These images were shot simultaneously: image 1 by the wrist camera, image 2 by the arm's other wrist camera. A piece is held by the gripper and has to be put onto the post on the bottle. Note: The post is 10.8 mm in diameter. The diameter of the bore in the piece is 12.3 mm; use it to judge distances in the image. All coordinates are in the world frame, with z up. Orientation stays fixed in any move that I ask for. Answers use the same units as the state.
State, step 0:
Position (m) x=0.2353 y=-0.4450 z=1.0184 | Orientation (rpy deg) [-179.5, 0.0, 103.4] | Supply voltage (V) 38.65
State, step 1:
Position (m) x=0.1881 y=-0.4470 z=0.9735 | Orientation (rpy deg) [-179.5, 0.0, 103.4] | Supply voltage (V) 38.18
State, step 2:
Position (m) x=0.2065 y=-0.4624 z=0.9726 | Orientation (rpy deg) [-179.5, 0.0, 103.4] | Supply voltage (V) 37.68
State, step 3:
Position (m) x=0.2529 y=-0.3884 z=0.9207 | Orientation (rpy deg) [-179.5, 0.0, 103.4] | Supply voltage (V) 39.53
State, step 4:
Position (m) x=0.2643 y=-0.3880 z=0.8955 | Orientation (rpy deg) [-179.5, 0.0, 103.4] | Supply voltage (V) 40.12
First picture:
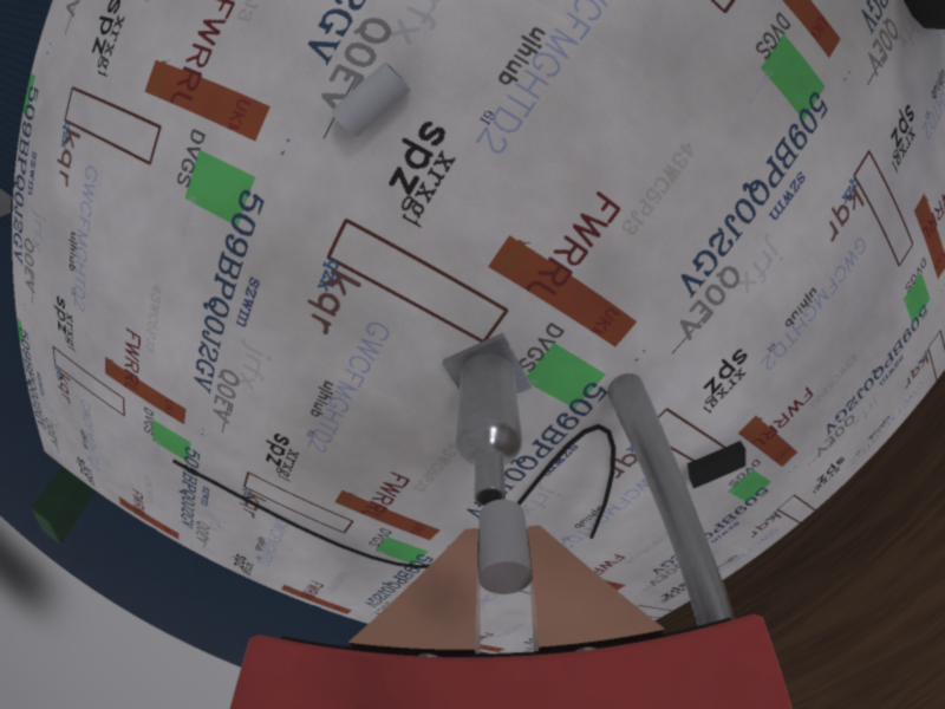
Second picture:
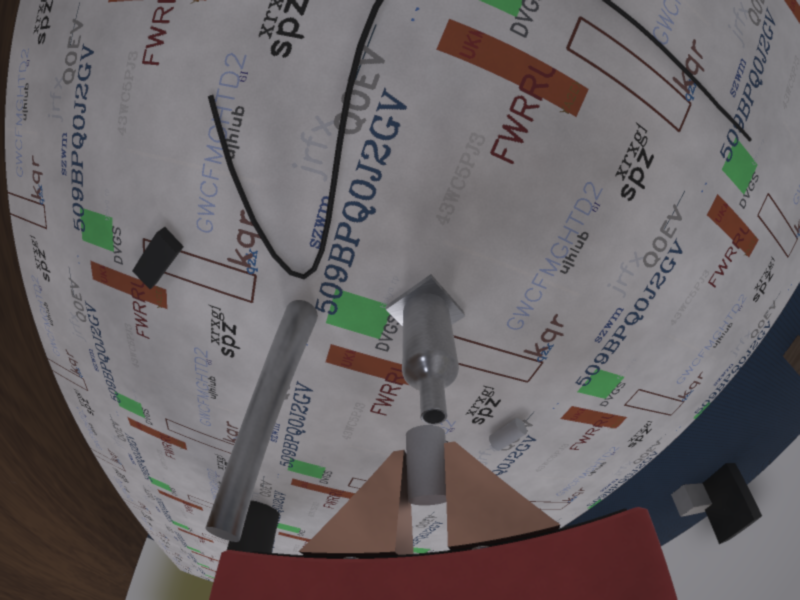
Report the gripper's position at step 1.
x=0.1881 y=-0.4470 z=0.9735
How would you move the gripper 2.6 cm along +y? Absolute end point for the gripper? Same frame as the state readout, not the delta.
x=0.2643 y=-0.3620 z=0.8955
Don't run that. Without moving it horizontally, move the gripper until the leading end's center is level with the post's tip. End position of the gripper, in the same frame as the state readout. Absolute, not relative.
x=0.2643 y=-0.3880 z=0.8878
